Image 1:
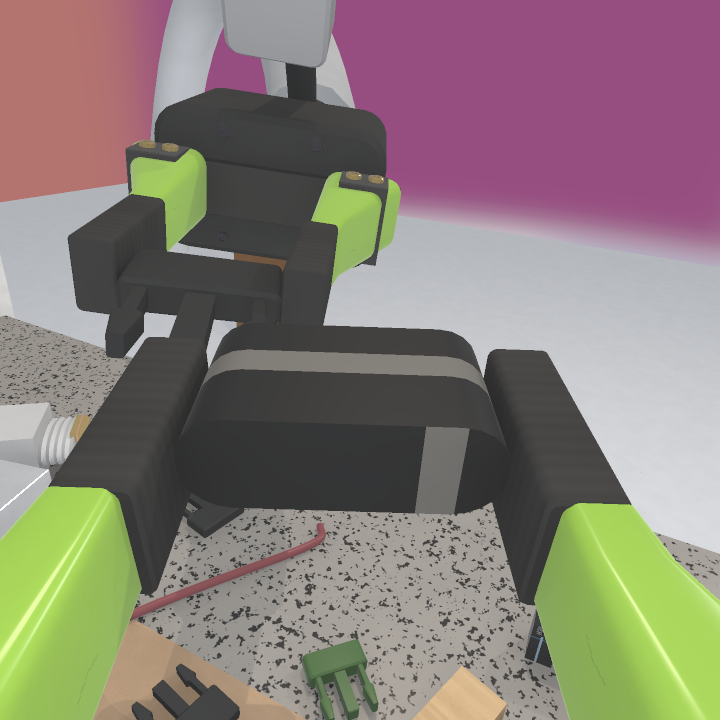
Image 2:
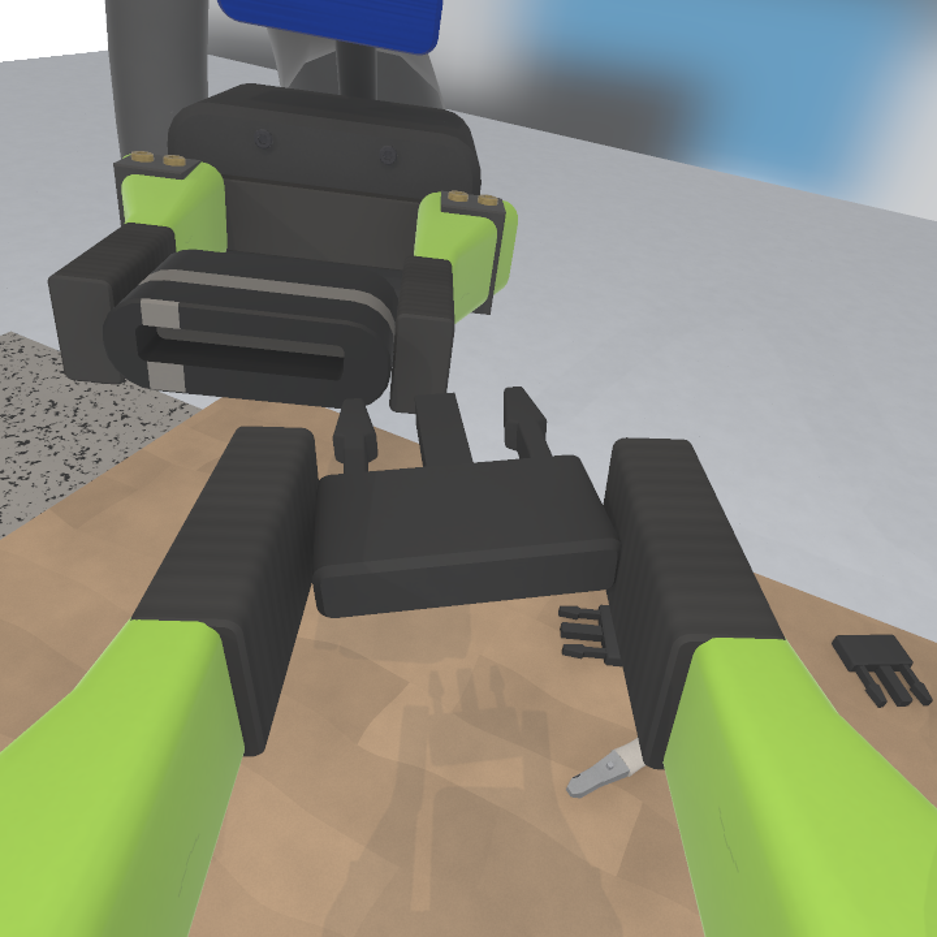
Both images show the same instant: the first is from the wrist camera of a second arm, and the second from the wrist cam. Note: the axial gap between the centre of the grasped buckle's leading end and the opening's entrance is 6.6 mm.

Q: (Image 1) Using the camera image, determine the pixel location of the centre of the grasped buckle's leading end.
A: (185, 352)
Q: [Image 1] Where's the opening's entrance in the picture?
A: (353, 361)
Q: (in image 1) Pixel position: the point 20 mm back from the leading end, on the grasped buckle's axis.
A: (198, 309)
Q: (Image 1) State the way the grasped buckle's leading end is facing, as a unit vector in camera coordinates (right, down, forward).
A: [0.11, 0.51, -0.85]
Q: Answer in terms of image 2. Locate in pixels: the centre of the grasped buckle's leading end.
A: (434, 407)
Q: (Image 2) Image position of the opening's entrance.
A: (241, 353)
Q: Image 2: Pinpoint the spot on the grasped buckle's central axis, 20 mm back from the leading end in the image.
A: (448, 472)
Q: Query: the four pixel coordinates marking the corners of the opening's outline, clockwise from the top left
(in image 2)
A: (134, 324), (344, 346), (342, 381), (138, 360)
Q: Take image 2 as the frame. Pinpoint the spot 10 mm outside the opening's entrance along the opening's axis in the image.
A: (227, 378)
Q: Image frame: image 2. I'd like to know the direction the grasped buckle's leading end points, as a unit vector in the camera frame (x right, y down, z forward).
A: [-0.13, -0.56, 0.82]
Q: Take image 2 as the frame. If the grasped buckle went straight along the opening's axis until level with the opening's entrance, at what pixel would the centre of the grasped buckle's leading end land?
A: (435, 390)
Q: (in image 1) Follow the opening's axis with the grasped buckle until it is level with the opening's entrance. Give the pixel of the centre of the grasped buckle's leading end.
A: (177, 369)
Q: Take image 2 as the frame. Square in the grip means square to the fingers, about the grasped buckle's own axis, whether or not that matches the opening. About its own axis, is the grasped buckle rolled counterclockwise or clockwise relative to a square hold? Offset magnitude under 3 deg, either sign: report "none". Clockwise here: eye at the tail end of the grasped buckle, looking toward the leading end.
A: none
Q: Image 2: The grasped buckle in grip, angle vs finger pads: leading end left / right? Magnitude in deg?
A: 9 deg left
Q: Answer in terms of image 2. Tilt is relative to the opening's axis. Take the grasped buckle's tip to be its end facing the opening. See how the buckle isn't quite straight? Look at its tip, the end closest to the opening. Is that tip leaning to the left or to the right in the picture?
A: Left
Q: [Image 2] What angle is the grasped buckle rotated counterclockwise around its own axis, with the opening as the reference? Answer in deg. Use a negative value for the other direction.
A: 8
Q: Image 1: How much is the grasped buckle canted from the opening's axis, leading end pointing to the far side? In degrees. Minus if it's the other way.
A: -3
